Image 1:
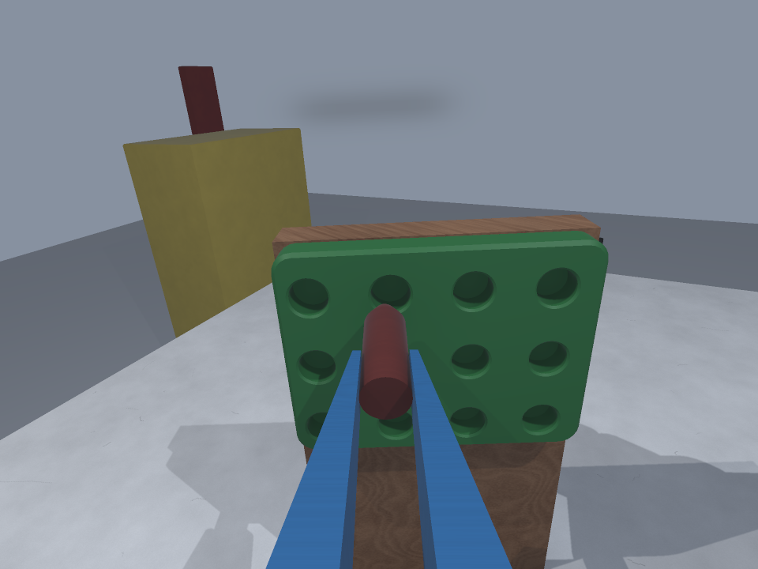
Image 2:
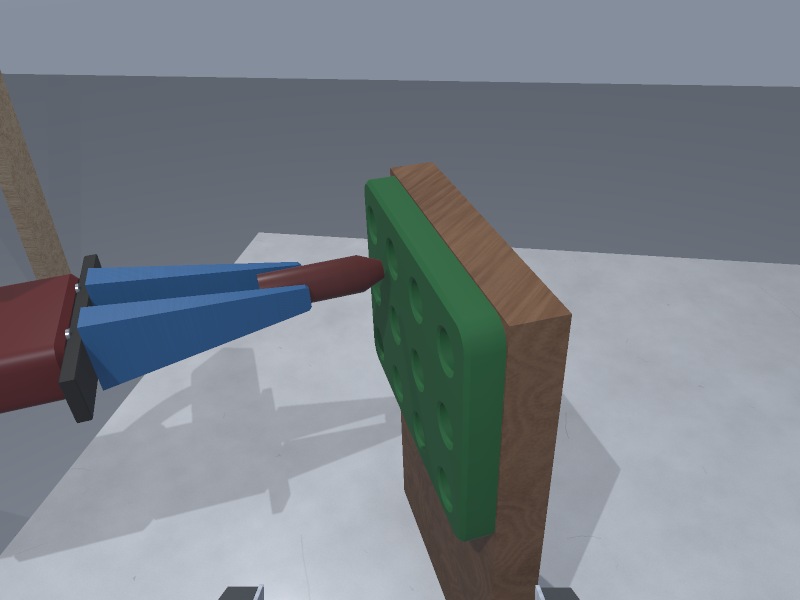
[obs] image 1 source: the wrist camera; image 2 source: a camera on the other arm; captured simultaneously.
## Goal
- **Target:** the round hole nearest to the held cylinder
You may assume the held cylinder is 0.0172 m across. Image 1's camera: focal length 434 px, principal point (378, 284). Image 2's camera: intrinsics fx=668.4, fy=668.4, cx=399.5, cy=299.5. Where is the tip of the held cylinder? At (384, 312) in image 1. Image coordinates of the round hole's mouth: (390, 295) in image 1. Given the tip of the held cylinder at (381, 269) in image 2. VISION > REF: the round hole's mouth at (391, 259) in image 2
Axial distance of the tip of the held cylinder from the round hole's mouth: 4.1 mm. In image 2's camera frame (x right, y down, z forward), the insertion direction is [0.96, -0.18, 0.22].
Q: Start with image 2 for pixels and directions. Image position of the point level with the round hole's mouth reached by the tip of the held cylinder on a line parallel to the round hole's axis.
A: (390, 267)
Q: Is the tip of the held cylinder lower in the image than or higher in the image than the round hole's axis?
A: lower
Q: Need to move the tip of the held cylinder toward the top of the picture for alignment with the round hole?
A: yes
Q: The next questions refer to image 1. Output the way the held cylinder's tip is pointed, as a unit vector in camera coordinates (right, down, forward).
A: [0.00, -0.44, 0.90]
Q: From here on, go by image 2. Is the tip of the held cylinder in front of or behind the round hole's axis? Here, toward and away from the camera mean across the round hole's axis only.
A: behind
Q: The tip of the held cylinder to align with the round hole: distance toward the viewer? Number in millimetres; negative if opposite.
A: +6
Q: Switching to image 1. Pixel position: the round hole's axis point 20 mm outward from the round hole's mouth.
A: (391, 317)
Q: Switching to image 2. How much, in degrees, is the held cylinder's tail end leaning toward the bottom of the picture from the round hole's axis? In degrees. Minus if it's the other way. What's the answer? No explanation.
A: +2
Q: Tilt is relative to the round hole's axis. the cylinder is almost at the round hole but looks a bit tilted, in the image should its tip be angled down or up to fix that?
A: its tip should be angled down.
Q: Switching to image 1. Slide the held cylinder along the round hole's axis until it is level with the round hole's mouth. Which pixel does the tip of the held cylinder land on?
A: (384, 308)
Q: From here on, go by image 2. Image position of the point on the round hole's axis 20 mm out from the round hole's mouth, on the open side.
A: (348, 266)
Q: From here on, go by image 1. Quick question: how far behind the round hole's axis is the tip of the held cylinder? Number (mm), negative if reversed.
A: +6
